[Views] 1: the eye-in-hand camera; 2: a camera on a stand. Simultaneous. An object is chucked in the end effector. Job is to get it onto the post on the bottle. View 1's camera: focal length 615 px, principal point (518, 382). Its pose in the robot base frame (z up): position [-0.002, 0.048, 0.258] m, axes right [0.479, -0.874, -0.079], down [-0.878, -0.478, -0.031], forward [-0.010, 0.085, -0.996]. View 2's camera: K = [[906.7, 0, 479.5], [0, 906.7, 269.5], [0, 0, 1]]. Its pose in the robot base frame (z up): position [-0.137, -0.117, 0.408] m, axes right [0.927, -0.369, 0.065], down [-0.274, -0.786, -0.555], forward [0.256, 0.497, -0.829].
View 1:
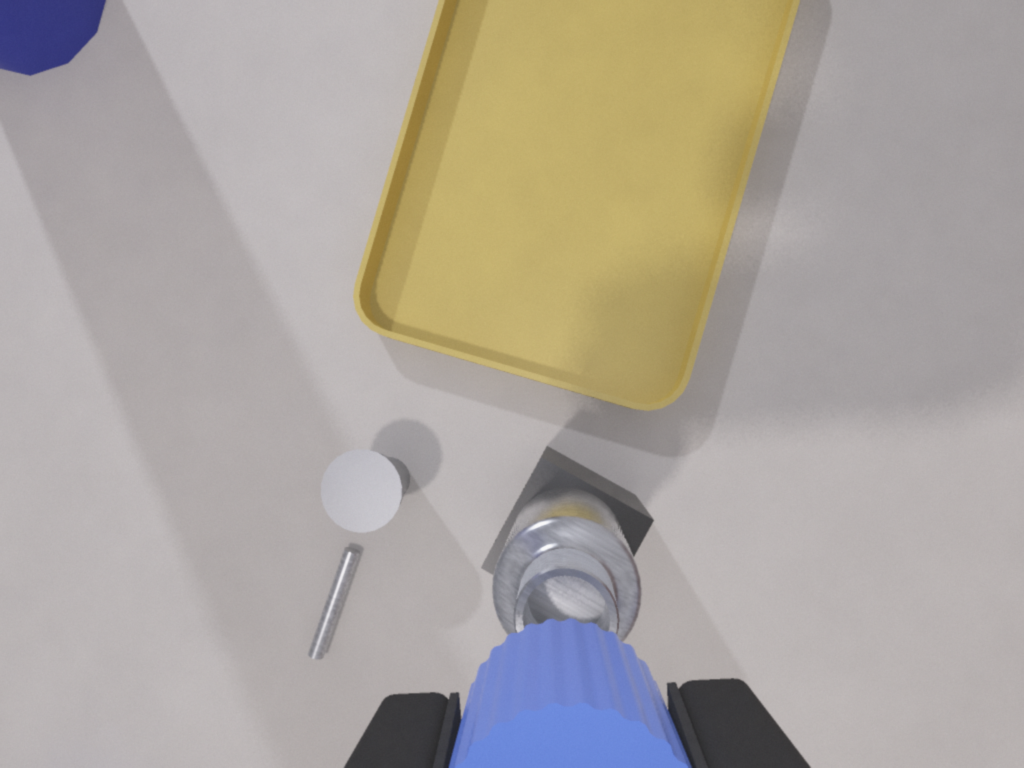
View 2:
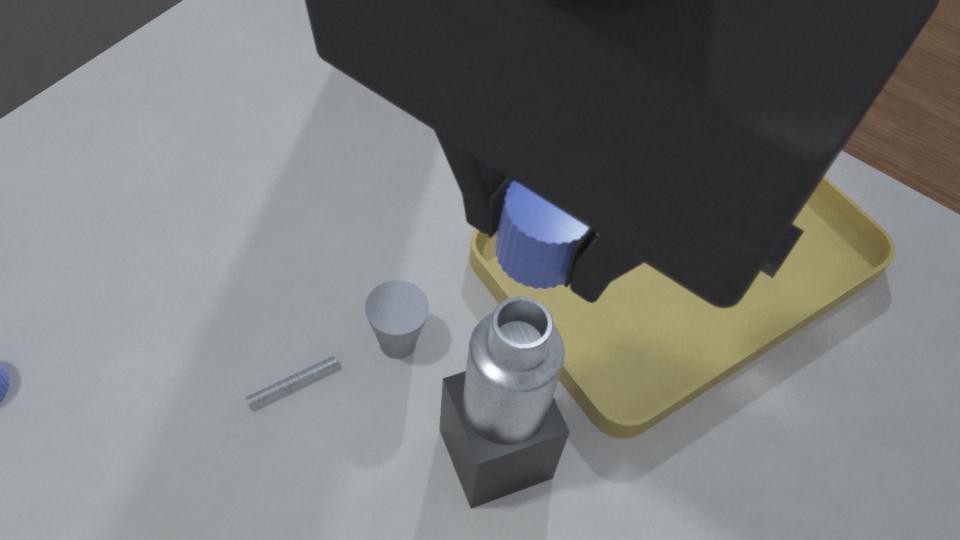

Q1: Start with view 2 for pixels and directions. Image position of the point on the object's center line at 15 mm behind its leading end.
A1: (545, 225)
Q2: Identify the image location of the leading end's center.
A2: (538, 252)
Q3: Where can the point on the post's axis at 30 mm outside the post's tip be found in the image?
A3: (531, 276)
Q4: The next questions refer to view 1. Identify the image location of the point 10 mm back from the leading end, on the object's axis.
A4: (566, 758)
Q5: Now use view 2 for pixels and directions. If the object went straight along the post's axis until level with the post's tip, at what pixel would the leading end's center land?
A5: (524, 319)
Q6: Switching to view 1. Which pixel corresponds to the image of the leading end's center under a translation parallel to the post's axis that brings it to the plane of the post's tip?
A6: (565, 614)
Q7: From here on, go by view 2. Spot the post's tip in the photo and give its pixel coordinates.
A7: (522, 321)
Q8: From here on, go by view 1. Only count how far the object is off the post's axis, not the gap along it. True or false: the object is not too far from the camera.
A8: True
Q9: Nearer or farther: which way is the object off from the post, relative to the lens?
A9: Nearer
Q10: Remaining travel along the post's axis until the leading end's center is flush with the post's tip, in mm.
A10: 43.3 mm
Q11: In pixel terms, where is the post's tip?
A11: (566, 619)
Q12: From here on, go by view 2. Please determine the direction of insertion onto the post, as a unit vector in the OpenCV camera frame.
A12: [-0.07, 0.55, 0.83]
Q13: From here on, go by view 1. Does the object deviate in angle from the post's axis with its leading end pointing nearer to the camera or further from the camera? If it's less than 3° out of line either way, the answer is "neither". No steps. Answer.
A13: neither
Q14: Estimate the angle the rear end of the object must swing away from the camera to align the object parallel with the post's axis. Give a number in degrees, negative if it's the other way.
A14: 0.7
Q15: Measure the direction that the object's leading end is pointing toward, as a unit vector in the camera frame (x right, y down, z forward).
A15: [0.04, 0.04, 1.00]
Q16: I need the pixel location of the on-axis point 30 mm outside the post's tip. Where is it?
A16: (565, 683)
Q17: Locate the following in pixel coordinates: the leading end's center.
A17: (564, 718)
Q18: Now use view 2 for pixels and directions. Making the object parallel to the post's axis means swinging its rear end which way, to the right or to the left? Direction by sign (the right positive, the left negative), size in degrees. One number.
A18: -2.3
